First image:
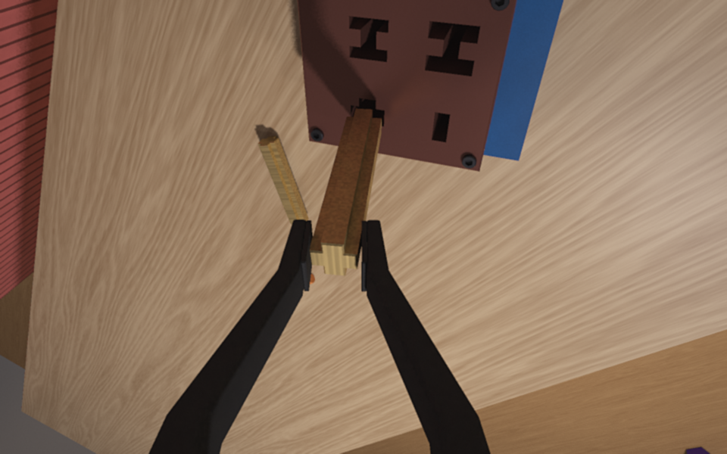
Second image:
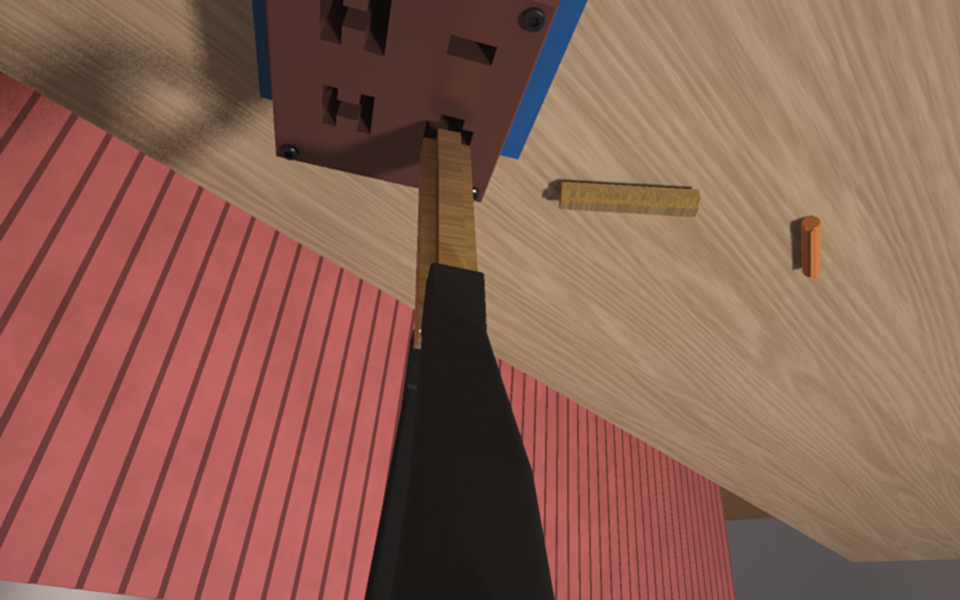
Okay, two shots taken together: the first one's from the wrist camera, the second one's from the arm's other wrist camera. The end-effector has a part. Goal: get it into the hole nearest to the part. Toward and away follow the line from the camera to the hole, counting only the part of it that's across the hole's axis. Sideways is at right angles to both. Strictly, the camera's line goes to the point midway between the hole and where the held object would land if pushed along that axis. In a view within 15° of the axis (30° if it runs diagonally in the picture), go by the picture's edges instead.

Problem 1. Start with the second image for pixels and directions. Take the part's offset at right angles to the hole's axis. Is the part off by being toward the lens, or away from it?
Toward the lens, 1 mm.
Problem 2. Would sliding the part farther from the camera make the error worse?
No
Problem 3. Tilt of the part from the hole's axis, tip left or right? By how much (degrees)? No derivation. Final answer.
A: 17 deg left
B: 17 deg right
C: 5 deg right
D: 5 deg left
D
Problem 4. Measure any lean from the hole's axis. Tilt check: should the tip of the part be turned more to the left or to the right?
right
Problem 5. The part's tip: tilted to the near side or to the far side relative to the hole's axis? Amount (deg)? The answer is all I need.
far side, 10 deg
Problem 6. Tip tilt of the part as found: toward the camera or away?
As found, the tip is tilted 10° away from the camera.
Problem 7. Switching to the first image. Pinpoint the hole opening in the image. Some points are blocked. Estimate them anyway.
(367, 115)
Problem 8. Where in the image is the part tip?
(364, 123)
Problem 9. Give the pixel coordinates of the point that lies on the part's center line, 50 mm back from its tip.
(347, 197)
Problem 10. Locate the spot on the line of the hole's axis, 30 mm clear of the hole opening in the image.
(345, 147)
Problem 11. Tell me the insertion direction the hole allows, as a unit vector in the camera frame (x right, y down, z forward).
[0.31, -0.63, 0.72]
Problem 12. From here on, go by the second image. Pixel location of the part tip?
(444, 149)
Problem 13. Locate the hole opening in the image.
(448, 134)
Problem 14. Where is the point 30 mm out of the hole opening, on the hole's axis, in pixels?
(438, 201)
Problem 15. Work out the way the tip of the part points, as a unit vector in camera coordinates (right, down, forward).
[-0.05, -0.76, 0.65]
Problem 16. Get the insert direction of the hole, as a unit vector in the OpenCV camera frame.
[0.07, -0.85, 0.52]
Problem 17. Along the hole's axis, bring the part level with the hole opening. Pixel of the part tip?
(447, 131)
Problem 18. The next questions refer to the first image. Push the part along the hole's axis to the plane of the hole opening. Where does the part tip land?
(370, 115)
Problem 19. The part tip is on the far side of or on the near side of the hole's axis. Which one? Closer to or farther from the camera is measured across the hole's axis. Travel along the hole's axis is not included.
near side
